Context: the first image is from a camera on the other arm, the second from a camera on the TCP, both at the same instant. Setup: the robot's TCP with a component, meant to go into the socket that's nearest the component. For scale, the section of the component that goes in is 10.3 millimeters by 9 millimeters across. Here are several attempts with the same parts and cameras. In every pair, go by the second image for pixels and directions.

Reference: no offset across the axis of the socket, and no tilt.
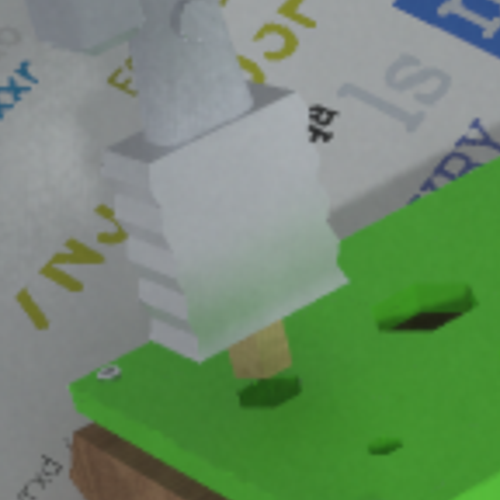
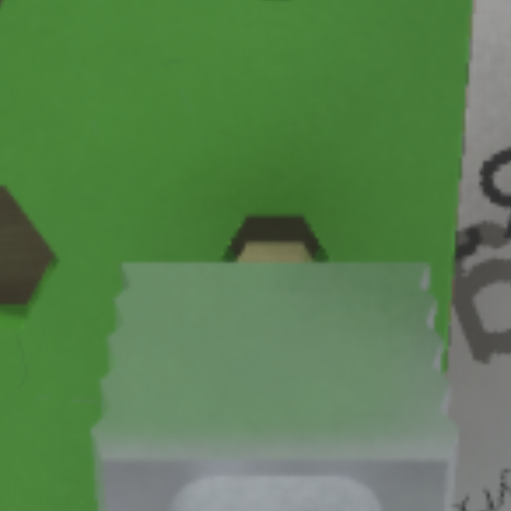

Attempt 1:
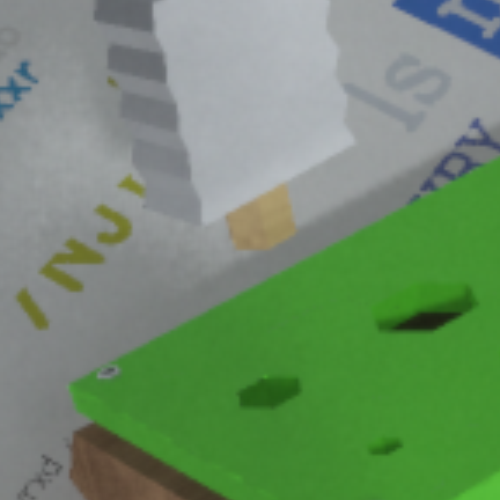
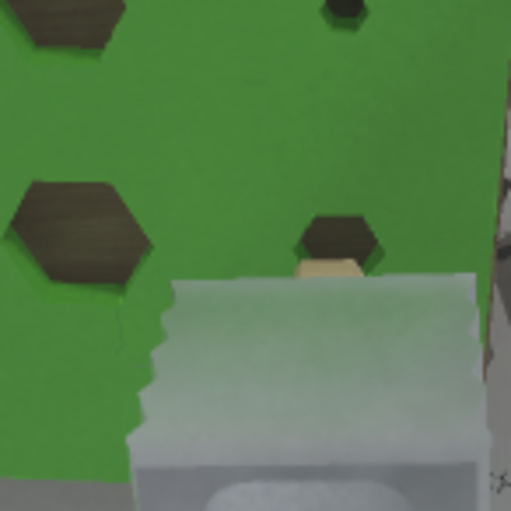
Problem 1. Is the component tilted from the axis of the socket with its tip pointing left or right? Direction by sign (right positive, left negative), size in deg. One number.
0

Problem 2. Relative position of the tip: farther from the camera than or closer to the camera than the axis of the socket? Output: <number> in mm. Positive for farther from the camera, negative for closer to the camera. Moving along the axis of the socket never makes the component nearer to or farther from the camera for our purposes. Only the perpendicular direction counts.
-9.5
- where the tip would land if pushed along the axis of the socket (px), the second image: (339, 177)
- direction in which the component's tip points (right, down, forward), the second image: [0.07, -0.55, 0.83]
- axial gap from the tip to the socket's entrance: 29.1 mm

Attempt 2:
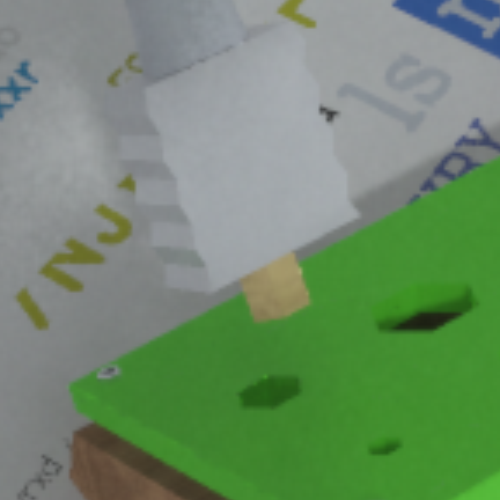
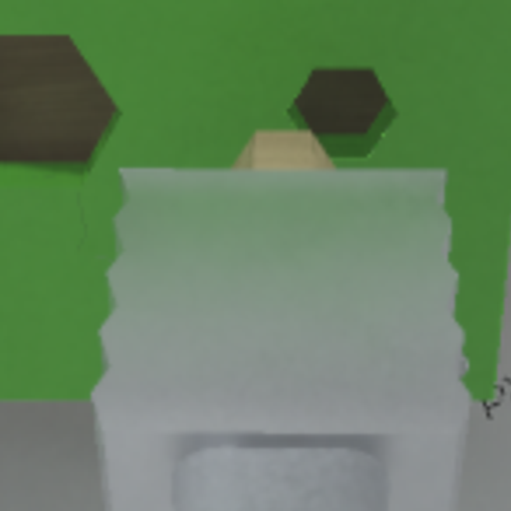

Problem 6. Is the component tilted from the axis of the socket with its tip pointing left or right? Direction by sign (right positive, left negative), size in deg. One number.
1
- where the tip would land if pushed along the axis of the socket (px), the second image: (283, 116)
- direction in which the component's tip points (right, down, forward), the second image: [0.01, -0.74, 0.68]
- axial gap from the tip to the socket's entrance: 11.8 mm

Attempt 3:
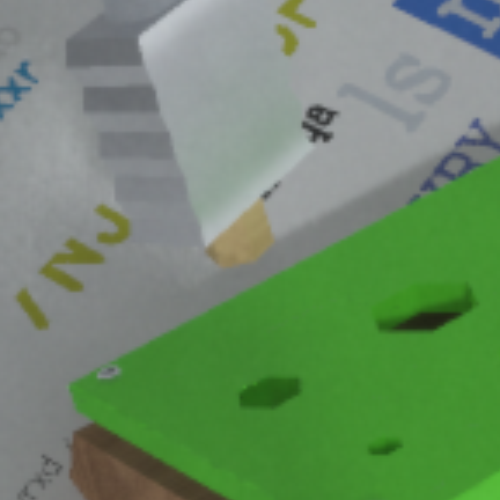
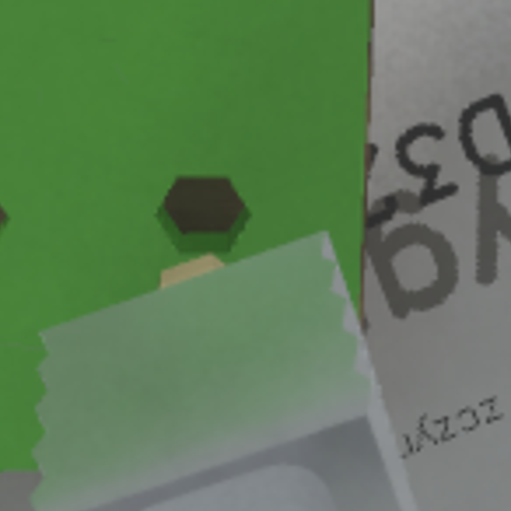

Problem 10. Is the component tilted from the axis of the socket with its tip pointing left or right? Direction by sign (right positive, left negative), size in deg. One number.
-4

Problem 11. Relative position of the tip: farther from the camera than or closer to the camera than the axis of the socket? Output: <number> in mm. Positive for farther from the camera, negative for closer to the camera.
-2.8
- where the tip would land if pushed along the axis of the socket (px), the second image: (204, 193)
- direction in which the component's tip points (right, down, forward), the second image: [-0.10, -0.55, 0.83]
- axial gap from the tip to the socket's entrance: 25.3 mm

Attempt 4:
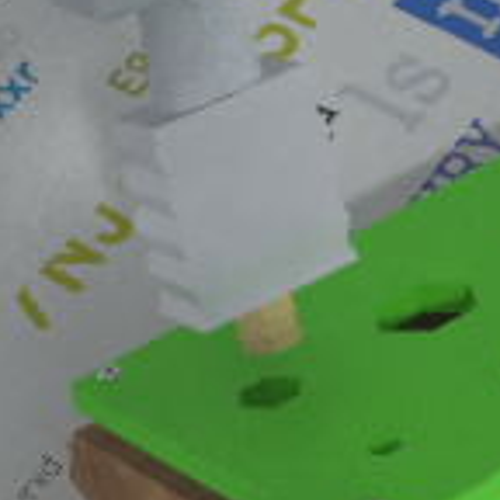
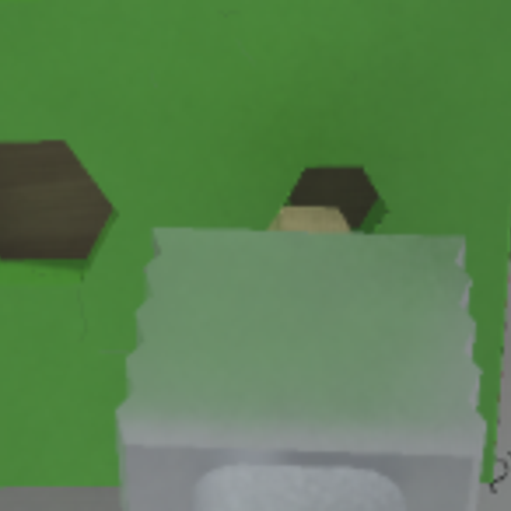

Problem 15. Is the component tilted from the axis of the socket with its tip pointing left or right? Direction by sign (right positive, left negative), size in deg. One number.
1

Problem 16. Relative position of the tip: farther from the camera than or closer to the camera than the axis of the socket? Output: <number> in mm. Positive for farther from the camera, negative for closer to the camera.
-0.2
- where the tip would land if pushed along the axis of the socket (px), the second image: (309, 209)
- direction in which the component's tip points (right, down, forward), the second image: [0.04, -0.63, 0.78]
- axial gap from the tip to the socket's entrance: 7.8 mm
